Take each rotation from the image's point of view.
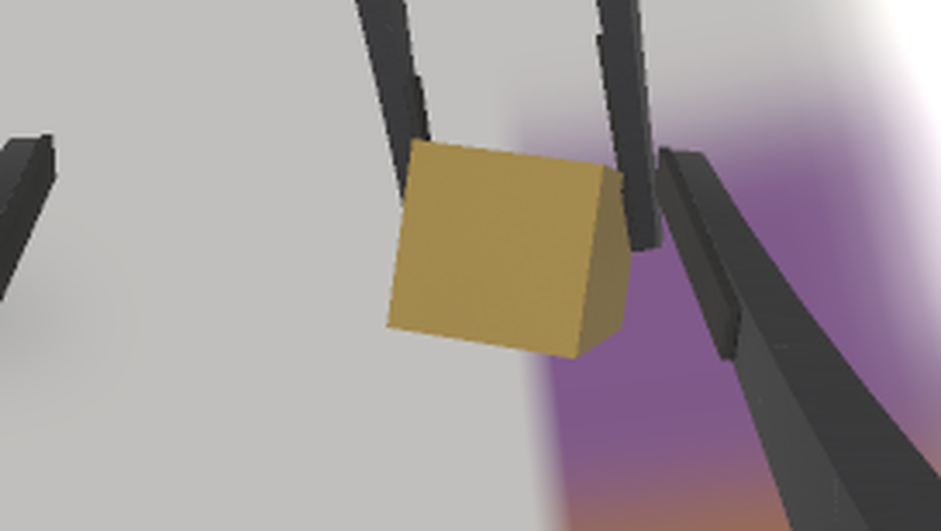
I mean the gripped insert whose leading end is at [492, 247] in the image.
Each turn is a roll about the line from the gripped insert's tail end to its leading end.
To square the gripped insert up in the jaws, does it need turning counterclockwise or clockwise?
counterclockwise
